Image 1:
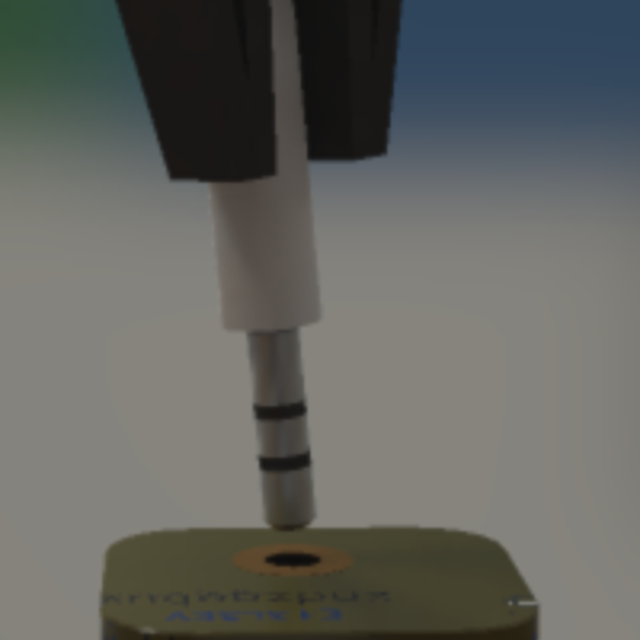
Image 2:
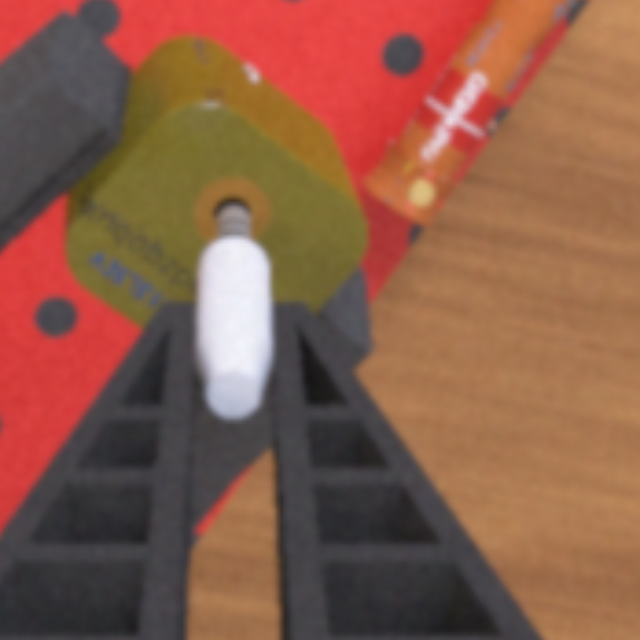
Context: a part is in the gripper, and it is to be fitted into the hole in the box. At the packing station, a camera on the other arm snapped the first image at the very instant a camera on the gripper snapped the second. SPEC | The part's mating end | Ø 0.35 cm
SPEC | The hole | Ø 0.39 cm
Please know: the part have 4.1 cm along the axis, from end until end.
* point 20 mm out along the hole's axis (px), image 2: [248, 296]

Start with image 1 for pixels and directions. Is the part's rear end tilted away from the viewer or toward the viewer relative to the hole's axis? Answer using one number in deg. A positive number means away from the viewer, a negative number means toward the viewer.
-1

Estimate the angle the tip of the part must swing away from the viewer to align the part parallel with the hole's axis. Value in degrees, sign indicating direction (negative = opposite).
-1
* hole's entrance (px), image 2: [232, 213]
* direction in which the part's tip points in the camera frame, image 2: [0.00, -0.29, 0.96]
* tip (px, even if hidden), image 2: [233, 220]
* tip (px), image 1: [291, 526]
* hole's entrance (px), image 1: [293, 560]
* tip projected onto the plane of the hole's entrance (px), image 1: [290, 559]
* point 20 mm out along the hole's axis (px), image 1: [296, 266]
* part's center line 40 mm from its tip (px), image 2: [233, 387]
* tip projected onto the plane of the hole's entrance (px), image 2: [231, 211]
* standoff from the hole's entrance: 2.3 mm
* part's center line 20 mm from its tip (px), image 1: [263, 232]

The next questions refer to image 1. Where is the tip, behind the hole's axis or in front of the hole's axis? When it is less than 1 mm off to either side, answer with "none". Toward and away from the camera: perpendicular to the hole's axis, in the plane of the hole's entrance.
none

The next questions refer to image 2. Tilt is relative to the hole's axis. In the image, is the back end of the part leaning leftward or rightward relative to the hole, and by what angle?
Leftward, 4°

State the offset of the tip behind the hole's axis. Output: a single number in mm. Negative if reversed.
-0.2

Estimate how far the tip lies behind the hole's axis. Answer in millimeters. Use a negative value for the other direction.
-0.2
